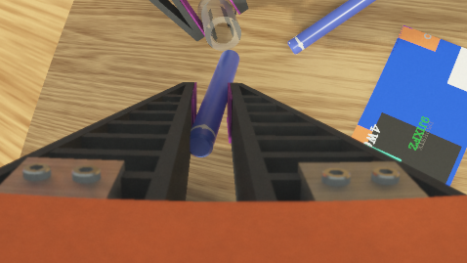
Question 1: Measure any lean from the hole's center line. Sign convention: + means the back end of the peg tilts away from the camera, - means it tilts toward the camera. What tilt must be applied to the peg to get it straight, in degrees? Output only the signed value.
+4.7
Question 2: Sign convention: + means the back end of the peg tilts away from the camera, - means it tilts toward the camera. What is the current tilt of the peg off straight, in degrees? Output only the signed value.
-4.7
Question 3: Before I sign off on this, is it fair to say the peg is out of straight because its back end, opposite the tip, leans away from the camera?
No
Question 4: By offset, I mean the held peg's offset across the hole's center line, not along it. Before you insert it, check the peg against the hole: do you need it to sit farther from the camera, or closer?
Closer
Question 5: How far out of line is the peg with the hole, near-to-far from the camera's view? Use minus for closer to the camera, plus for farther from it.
+10 mm
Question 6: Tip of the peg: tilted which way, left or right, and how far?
12.8° to the right
